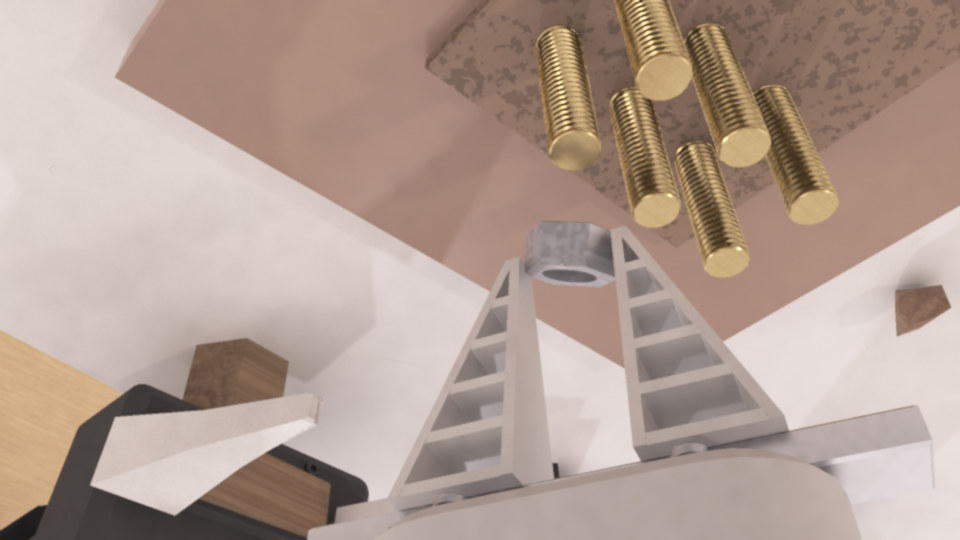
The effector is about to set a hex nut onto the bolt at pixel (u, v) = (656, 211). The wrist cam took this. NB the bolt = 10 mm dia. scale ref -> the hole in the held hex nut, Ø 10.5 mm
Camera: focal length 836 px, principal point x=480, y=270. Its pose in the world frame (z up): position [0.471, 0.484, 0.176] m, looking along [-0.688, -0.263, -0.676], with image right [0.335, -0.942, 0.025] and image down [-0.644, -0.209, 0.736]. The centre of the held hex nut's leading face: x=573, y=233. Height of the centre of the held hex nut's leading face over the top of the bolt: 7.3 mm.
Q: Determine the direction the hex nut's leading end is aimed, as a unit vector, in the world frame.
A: [0.51, 0.03, -0.86]
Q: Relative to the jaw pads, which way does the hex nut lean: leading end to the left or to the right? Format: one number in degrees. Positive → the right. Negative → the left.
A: 17.7
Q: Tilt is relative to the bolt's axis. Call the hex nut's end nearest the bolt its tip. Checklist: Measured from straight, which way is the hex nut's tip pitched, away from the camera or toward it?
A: The tip is pitched 27.2° toward the camera.
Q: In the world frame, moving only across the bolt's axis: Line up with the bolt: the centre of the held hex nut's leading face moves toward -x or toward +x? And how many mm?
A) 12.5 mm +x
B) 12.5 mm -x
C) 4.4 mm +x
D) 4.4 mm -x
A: C
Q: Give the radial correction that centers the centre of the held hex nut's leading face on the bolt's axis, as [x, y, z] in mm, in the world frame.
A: [4.4, -17.0, 0.0]
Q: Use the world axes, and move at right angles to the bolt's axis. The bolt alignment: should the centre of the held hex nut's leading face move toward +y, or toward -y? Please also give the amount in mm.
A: 17.0 mm -y
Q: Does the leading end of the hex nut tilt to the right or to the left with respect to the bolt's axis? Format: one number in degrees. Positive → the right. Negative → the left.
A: 15.1
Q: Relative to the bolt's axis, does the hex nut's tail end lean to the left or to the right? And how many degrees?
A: 15.1 degrees left
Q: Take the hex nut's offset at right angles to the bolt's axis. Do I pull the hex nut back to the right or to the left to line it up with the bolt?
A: right
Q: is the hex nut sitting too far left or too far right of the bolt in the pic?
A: too far left
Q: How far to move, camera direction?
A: 5.9 mm away from the camera.
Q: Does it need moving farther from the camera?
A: Yes.
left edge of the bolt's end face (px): x=632, y=216
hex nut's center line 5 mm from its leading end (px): x=571, y=258
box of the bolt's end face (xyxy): [632, 193, 680, 228]
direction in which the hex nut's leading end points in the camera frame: [0.12, -0.97, 0.22]
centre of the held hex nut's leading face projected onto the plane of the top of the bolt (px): x=570, y=207
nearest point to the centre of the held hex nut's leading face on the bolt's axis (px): x=663, y=237
